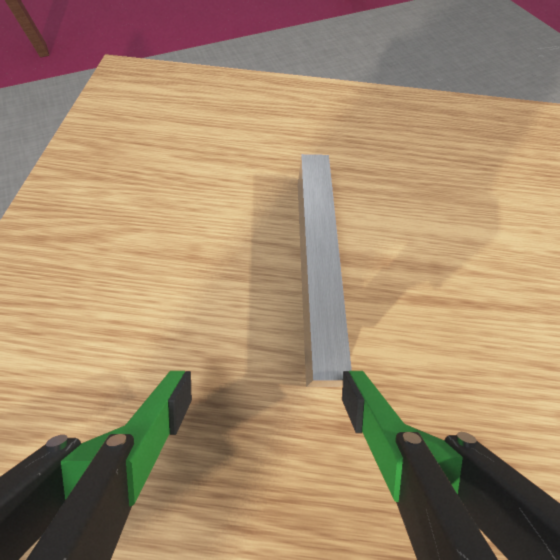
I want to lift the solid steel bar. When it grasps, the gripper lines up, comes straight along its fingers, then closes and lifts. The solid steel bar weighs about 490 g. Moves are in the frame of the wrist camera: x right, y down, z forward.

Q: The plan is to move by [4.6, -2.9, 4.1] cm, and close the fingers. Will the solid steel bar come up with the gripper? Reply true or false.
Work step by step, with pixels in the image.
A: Open fingertips: [296, 307] and [408, 308]
Their height above the table: 0.7 cm
Way in: clear.
The fingers overlap it by 2.8 cm from their tips.
Width at the pads: 2.0 cm
Once gripped, the pads press on it head-on.
Weight: about 490 g
Center of mass: [318, 259]
The pads can hold that.
Answer: true
